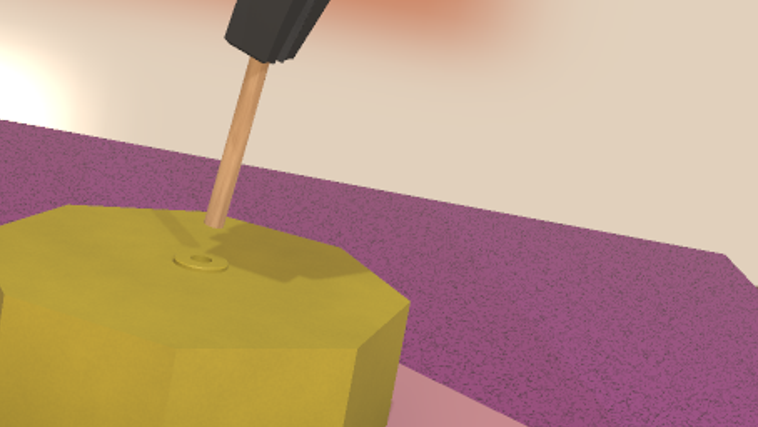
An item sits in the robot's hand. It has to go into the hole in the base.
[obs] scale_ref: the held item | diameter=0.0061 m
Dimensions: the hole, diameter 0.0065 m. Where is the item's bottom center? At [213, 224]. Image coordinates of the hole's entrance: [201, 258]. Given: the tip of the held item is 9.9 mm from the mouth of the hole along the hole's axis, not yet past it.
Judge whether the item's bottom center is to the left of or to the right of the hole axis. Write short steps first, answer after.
Bottom at [213, 224], hole at [201, 258]
Gap along the axis ≈ 9.9 mm
Pushed straight in, it lands at [208, 255]
Its miss has a component of 6.3 px to the right
Scale that way ≈ 3.34 px/mm
Offset = 6.3 / 3.34 = 1.9 mm
So: right
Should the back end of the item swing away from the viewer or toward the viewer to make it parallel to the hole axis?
away
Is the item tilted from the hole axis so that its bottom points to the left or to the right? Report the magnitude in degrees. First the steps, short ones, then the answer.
Bottom at [213, 224]
50 mm back along its center line: [257, 67]
If it were straight, that would be at [241, 62]
The difference has a component of 16.8 px to the right
At about 3.39 px/mm, that's 16.8 / 3.39 = 5.0 mm
Its back end leans asin(5.0 / 50) = 6° that way, so its bottom points to the left
So: left, 6 degrees
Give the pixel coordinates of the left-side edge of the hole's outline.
[190, 257]
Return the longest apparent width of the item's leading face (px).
20 px
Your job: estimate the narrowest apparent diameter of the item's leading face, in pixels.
6 px
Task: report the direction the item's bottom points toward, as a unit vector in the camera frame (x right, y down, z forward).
[-0.28, 0.95, 0.16]
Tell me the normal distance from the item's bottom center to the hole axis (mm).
4.7 mm
